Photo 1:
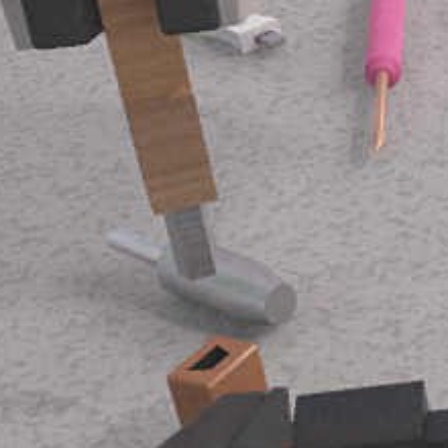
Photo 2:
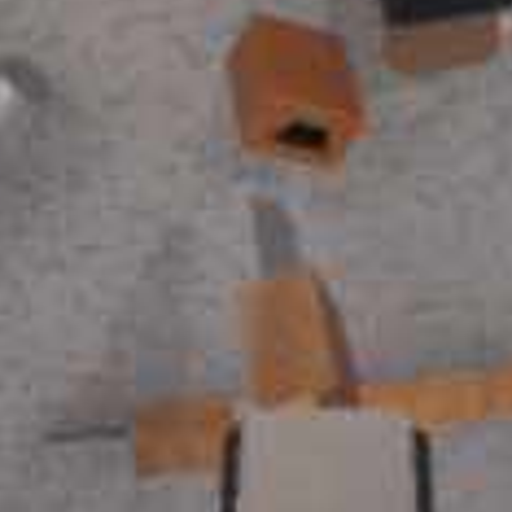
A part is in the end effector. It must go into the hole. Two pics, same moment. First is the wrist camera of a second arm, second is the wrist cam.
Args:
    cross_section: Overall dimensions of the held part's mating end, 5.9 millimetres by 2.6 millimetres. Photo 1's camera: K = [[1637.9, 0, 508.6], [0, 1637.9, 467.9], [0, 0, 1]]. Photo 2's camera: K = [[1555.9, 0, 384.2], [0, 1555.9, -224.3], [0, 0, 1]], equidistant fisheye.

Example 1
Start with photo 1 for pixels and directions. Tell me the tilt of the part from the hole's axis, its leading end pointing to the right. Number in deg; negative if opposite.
-1
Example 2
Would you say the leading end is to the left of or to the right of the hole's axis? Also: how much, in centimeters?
0.18 cm right
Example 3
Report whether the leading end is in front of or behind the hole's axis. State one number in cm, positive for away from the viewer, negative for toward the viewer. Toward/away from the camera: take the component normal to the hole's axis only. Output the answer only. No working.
0.46
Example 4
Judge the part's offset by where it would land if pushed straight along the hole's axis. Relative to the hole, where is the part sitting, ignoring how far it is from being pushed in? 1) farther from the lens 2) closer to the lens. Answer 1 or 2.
1
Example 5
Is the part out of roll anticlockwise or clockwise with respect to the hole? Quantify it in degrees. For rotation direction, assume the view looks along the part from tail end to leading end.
42° clockwise
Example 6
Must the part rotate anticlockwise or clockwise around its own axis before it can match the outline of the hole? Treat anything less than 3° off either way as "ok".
anticlockwise
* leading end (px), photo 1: [201, 274]
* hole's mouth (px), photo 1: [211, 359]
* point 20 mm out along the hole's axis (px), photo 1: [175, 230]
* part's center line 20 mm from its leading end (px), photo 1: [167, 137]
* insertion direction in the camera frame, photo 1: [0.12, 0.79, 0.60]
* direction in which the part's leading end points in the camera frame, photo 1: [0.11, 0.81, 0.58]
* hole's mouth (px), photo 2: [304, 136]
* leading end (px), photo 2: [272, 213]
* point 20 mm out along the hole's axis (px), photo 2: [340, 279]
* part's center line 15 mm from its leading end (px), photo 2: [294, 328]
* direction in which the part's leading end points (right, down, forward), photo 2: [-0.18, -0.50, 0.85]
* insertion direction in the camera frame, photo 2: [-0.20, -0.51, 0.84]
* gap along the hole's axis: 1.06 cm
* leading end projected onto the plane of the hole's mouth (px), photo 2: [257, 139]
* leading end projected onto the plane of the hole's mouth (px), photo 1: [219, 339]
